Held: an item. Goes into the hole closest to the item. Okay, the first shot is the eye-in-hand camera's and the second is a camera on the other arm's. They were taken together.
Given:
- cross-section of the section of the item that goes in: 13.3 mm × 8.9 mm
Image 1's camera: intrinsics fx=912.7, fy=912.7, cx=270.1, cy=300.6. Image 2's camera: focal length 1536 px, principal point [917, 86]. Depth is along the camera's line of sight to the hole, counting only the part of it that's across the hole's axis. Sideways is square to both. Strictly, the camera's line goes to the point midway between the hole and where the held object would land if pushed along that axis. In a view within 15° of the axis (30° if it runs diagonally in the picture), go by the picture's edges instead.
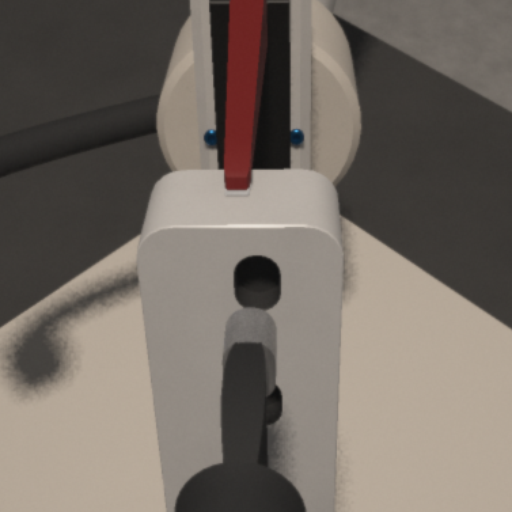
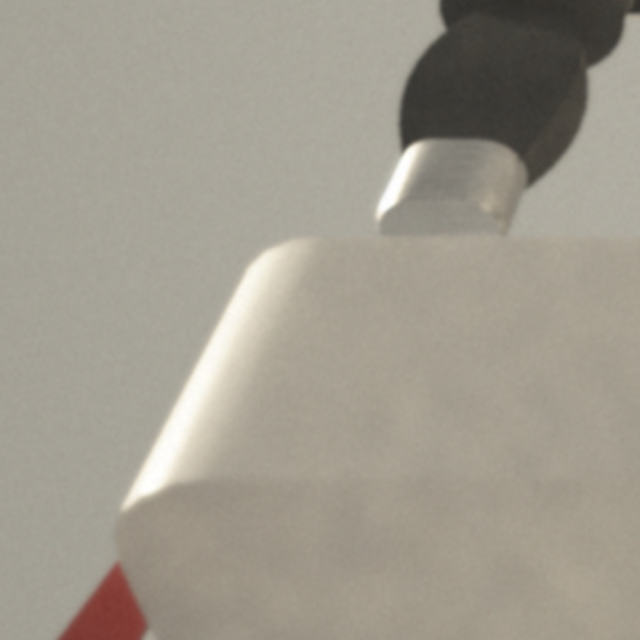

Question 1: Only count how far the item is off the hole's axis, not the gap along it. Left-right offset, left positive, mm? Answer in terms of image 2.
8 mm

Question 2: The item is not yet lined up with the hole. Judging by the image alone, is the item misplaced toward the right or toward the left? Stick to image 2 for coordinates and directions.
Toward the left
